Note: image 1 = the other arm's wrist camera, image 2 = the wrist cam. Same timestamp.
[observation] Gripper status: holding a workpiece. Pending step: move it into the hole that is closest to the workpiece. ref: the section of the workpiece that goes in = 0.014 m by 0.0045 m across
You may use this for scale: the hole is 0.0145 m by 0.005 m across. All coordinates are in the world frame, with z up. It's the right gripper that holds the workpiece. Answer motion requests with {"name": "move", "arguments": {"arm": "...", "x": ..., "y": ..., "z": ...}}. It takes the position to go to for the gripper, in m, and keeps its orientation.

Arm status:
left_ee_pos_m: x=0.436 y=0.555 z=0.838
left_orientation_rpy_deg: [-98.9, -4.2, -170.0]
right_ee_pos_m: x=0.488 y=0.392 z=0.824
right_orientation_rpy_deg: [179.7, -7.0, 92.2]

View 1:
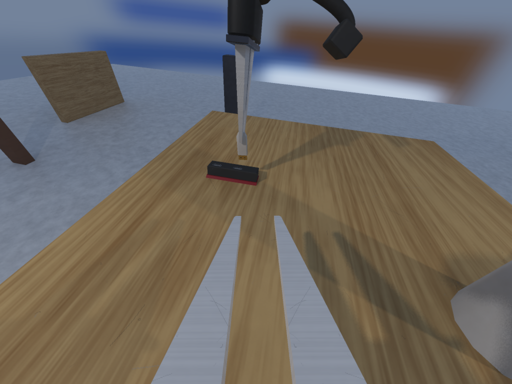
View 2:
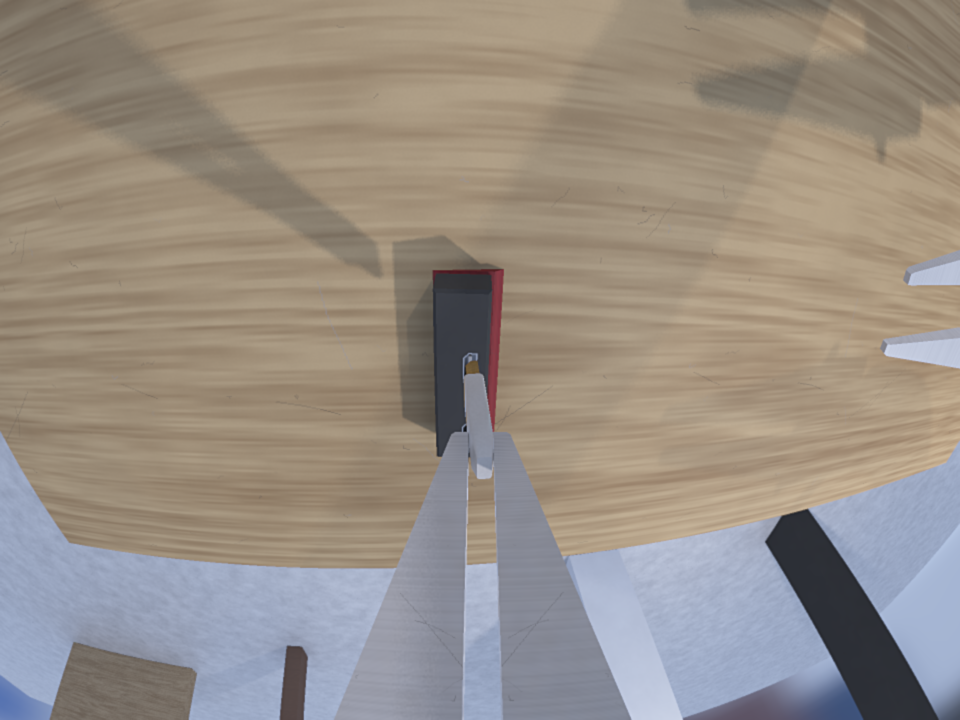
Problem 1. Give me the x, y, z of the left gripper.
x=0.436 y=0.555 z=0.838
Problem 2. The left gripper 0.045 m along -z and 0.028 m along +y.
{"name": "move", "arguments": {"arm": "left", "x": 0.436, "y": 0.583, "z": 0.793}}
